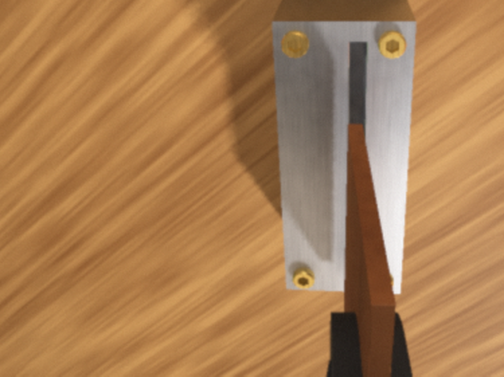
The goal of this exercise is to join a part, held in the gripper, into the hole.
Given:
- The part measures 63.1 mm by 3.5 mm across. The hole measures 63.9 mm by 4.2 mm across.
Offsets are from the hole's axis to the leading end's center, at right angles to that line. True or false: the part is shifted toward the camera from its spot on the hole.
False

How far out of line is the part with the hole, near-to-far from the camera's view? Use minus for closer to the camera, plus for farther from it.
+16.9 mm

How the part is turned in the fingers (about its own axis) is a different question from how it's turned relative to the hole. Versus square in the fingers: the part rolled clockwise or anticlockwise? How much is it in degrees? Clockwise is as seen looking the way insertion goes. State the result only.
0°

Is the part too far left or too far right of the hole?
left

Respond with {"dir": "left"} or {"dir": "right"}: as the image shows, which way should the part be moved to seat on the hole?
{"dir": "right"}

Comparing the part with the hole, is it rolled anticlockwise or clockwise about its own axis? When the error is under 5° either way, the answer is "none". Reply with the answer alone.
none

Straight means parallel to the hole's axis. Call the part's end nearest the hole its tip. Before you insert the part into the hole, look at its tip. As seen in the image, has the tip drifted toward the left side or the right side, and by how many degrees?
The left side, 4 degrees

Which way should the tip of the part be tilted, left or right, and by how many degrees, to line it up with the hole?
Right, 4 degrees
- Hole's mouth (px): (356, 155)
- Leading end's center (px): (352, 229)
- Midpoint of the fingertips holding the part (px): (361, 323)
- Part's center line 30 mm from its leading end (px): (362, 331)
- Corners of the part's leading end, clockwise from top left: (347, 123), (362, 123), (355, 317), (343, 317)
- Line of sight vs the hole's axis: 33°
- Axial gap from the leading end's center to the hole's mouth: 8.6 mm
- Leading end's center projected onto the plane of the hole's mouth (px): (351, 207)
